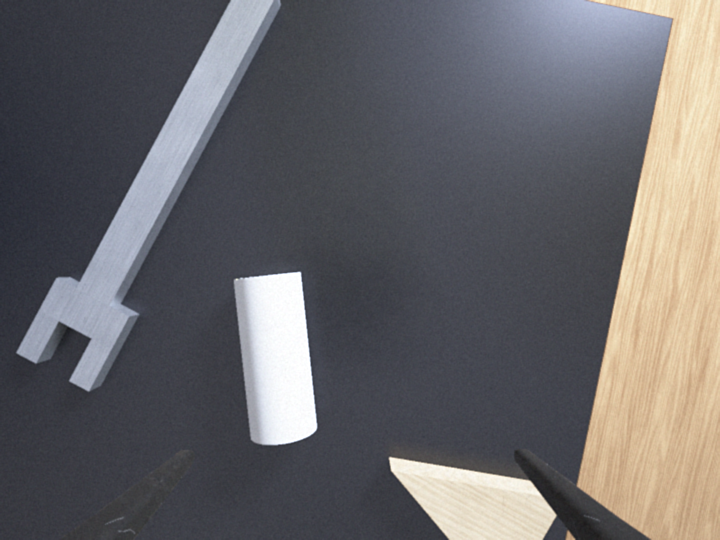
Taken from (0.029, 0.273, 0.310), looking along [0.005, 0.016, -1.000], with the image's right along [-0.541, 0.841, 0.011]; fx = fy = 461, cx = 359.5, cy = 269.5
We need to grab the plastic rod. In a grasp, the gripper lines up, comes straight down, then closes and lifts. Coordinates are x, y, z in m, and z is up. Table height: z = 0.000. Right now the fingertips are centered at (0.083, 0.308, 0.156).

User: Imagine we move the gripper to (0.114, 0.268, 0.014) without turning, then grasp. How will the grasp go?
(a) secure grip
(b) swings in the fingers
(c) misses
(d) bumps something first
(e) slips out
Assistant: a
